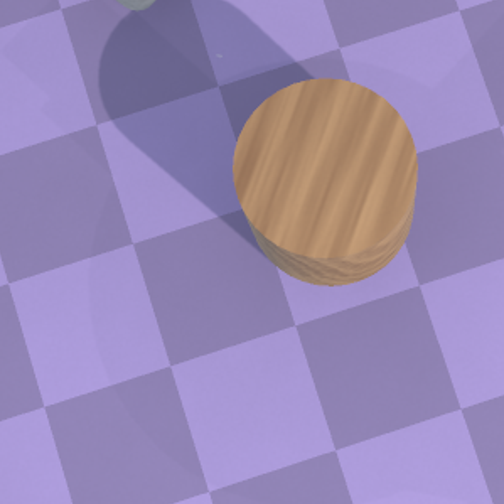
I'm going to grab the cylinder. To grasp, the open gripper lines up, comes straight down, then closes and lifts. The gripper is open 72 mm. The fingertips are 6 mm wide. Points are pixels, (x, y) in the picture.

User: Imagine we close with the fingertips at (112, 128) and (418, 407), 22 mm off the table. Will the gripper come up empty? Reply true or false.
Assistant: true
